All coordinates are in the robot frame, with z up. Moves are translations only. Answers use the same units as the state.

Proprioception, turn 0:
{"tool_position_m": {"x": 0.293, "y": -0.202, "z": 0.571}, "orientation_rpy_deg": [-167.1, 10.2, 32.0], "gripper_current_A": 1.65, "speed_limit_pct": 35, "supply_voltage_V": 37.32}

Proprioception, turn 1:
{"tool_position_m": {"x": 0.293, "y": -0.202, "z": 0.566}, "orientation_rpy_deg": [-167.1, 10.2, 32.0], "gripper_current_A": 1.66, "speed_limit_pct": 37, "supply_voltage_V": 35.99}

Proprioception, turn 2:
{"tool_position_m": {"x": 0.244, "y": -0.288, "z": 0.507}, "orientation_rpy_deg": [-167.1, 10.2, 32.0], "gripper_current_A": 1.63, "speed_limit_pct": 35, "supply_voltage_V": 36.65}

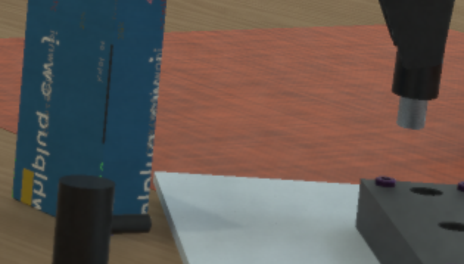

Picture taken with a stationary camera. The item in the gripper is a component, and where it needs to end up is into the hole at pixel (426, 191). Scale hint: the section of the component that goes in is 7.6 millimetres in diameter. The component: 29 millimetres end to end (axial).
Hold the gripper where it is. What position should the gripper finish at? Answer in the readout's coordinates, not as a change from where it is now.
{"x": 0.244, "y": -0.288, "z": 0.507}
